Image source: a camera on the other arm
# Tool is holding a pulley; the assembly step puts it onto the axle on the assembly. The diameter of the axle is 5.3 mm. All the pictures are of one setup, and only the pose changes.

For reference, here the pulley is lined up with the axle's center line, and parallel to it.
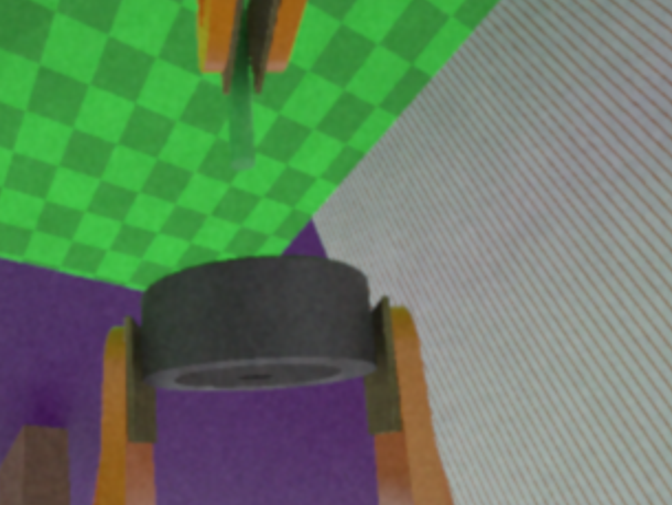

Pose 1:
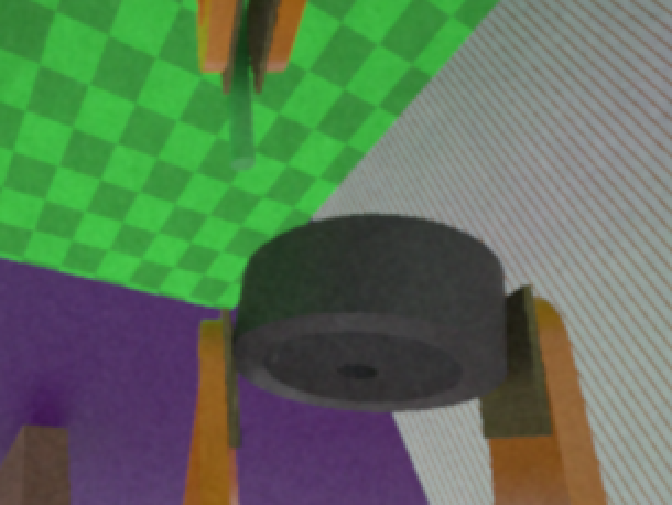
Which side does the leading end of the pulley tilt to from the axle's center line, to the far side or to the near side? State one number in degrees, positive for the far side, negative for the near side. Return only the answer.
14
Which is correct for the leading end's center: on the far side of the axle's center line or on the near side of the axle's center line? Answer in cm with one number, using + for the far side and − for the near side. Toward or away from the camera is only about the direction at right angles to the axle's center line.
-0.35
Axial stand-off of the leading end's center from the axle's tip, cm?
2.97 cm
